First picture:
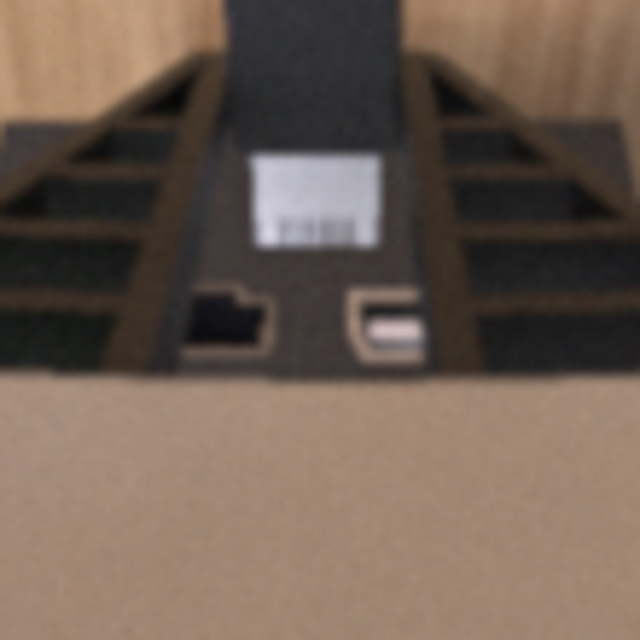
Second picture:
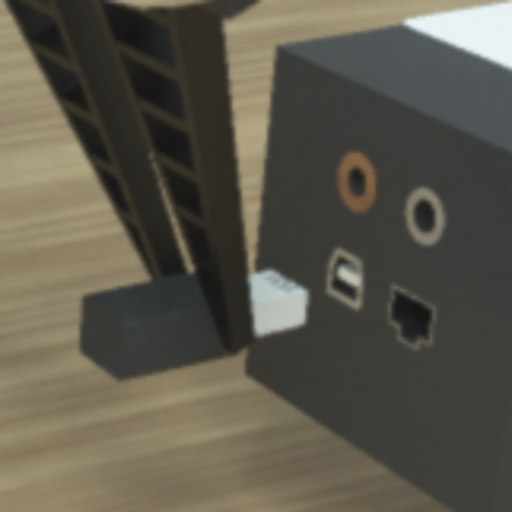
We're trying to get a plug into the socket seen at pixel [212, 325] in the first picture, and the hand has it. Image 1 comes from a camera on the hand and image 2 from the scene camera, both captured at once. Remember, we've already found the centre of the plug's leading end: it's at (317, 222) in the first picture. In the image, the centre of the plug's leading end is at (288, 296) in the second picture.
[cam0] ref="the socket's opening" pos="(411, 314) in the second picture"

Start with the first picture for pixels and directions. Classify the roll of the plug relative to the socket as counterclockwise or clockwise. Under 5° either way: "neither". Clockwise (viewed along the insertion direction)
neither
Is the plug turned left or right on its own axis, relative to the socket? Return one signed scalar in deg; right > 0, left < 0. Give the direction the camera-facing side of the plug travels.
0
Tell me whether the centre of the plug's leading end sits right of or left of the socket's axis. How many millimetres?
11.7 mm right
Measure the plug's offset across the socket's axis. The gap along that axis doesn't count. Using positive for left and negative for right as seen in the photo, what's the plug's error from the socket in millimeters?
-11.7 mm
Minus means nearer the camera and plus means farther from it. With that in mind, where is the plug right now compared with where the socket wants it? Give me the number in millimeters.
-3.9 mm
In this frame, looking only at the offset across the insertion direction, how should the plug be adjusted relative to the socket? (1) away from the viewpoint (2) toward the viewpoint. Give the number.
1
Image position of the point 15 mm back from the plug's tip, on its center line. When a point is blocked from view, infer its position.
(316, 113)
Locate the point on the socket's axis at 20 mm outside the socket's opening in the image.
(201, 201)
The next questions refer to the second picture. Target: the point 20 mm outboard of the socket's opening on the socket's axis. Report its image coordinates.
(325, 334)
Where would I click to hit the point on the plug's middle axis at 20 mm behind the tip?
(201, 316)
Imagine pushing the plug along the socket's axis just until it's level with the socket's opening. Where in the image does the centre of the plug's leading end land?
(374, 278)
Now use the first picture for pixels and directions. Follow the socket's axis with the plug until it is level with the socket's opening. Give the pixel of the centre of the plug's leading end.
(320, 347)
